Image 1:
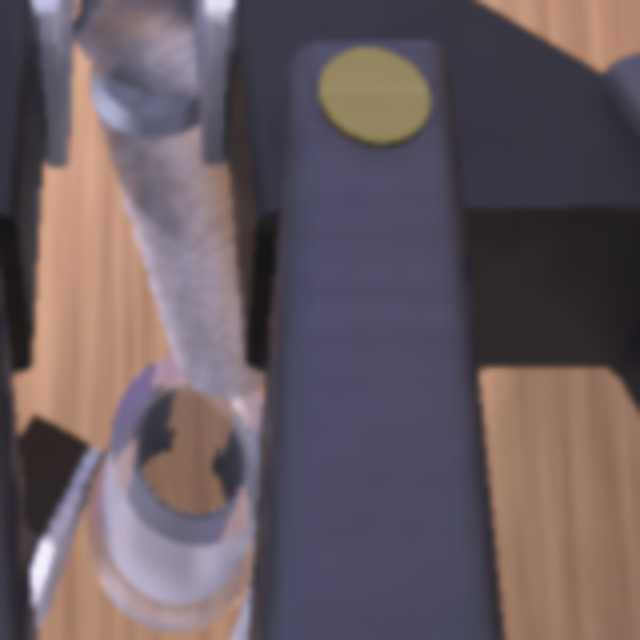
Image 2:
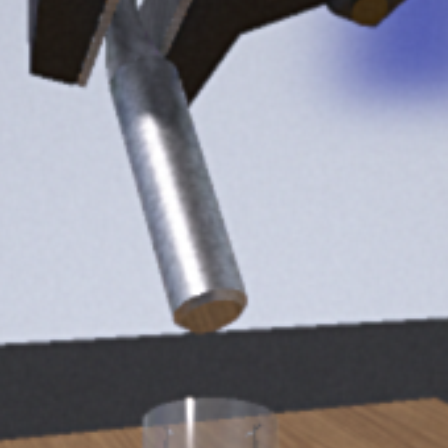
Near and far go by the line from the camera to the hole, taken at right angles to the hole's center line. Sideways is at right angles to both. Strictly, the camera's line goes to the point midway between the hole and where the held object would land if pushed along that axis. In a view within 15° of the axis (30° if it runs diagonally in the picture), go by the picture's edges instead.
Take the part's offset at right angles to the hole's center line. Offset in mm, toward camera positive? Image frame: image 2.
-3.6 mm
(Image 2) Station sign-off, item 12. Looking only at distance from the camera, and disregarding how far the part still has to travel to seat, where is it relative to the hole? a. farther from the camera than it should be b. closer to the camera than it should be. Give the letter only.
a
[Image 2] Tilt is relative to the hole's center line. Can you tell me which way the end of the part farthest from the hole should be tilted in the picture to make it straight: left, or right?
Right
